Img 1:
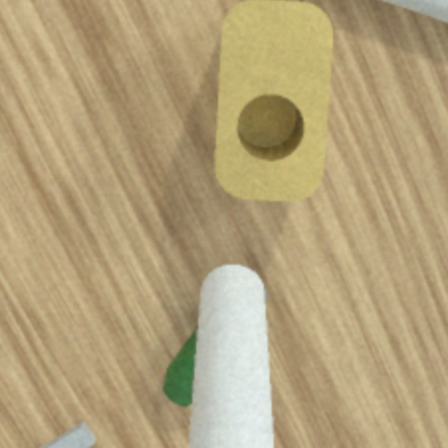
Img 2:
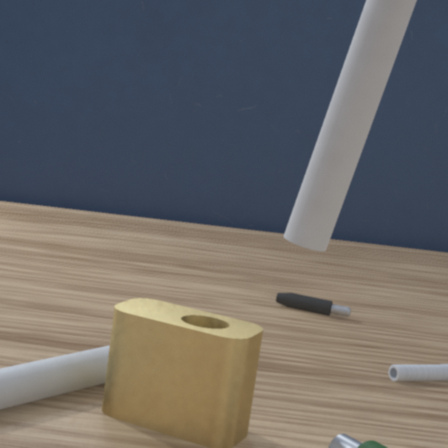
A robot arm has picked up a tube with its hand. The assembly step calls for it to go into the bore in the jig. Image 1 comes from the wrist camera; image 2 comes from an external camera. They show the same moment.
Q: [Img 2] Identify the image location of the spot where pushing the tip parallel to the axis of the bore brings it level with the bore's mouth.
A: (288, 348)
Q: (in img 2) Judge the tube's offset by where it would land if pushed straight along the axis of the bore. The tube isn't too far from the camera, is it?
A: No, it isn't.
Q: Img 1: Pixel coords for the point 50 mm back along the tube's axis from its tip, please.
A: (231, 430)
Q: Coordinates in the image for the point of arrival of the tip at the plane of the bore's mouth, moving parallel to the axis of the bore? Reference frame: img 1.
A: (232, 250)
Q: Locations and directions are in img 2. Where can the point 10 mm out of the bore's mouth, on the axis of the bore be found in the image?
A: (208, 295)
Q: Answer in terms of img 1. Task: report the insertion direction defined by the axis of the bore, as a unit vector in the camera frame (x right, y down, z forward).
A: [0.00, -0.30, 0.95]
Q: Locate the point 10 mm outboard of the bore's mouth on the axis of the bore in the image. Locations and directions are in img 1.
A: (272, 132)
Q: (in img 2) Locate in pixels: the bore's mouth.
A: (205, 321)
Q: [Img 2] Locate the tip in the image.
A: (304, 243)
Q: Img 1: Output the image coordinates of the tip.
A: (232, 293)
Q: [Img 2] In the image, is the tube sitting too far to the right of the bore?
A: Yes
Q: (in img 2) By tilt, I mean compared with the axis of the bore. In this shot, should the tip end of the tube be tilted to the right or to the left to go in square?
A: It should be tilted to the right.
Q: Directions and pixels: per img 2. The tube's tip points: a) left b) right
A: a
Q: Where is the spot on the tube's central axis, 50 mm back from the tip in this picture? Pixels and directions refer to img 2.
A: (355, 100)
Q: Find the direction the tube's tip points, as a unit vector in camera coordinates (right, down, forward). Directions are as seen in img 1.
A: [0.01, -0.47, 0.88]
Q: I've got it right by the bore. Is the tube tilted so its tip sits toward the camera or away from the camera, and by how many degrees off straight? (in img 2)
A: Tip away from the camera, 3.2°
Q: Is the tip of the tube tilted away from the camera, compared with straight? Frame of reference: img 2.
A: Yes
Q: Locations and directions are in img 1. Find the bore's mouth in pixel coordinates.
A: (270, 127)
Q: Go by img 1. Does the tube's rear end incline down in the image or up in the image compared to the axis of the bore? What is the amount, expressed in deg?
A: down, 10.6°
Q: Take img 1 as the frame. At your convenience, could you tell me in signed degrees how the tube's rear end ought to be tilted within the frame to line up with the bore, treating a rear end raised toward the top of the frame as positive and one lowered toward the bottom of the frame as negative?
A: +10.6°
